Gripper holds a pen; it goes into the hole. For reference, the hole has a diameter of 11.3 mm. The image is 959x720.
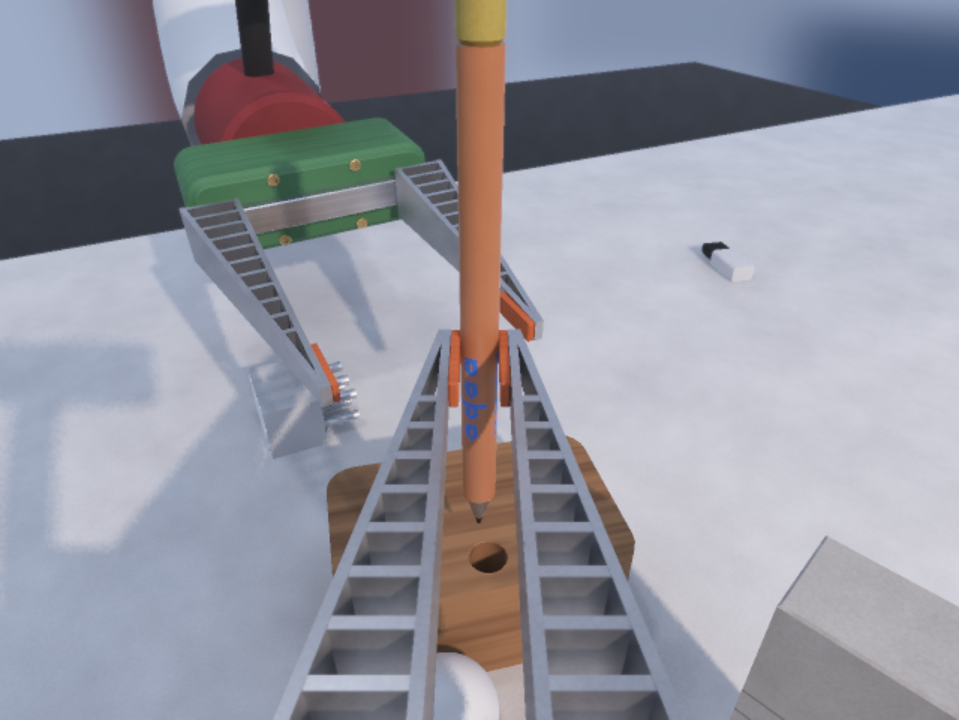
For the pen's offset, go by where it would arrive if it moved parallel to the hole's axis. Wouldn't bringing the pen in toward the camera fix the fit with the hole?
Yes

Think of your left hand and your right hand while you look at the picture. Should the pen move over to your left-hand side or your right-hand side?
It should move over to the right-hand side.
